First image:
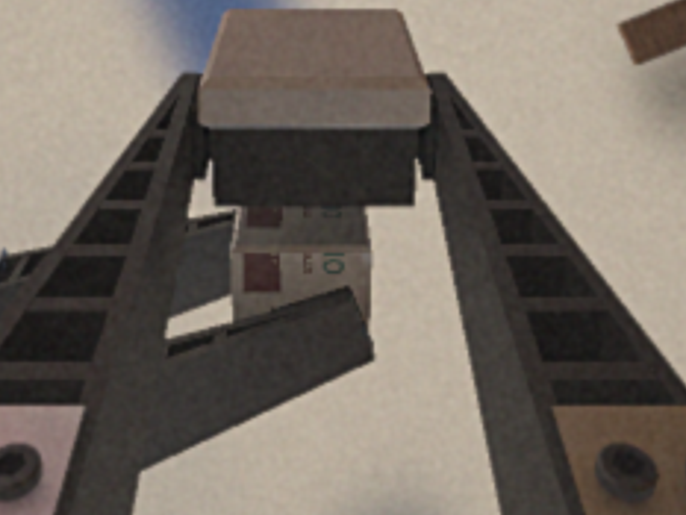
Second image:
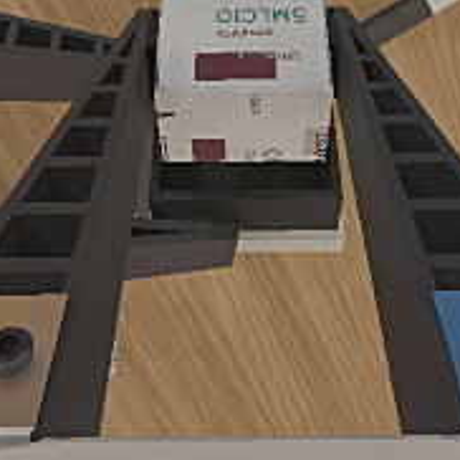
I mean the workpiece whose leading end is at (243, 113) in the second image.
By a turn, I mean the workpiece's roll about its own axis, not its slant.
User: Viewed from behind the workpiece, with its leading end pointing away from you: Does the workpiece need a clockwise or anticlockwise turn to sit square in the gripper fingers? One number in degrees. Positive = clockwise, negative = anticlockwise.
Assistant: 0
